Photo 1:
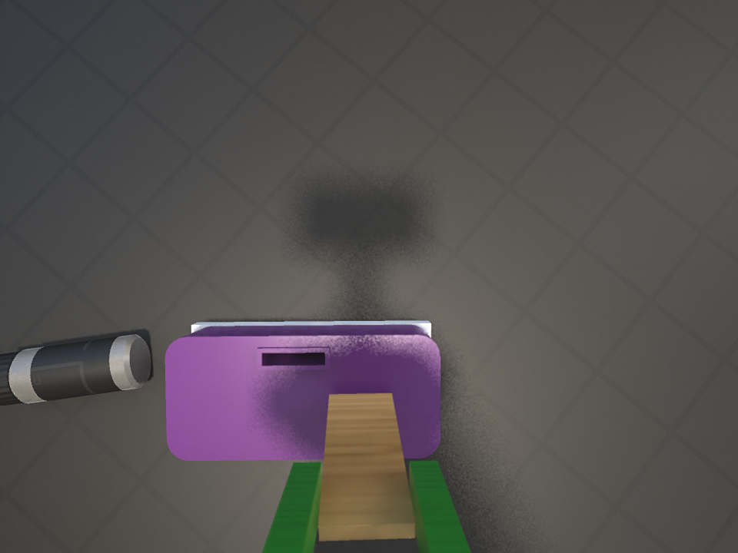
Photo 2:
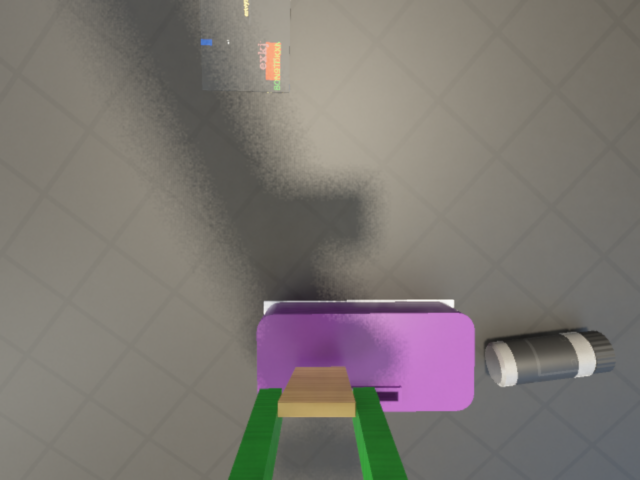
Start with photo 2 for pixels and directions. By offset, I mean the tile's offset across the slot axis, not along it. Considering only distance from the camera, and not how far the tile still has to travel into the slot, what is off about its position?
It is too close to the camera
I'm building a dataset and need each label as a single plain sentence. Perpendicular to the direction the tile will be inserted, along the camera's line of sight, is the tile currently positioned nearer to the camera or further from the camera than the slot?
It is positioned nearer to the camera.
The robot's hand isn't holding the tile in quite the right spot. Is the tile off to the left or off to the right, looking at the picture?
It's off to the left.
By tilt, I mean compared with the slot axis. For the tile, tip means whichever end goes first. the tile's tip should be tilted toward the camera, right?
yes
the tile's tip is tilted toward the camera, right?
no
